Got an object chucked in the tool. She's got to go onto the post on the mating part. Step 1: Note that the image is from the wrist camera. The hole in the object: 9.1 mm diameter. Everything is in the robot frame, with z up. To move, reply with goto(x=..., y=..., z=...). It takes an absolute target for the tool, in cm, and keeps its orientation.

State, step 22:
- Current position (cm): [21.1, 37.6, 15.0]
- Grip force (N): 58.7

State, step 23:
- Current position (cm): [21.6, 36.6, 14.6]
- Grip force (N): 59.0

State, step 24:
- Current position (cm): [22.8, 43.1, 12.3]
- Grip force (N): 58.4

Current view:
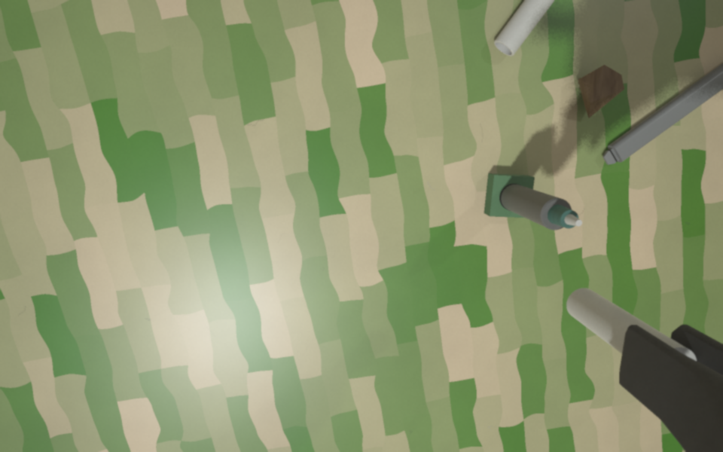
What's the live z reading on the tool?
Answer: 12.3

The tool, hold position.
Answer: goto(x=22.8, y=43.1, z=12.3)

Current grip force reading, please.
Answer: 58.4 N

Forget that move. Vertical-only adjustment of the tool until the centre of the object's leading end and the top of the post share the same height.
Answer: goto(x=22.8, y=43.1, z=10.8)
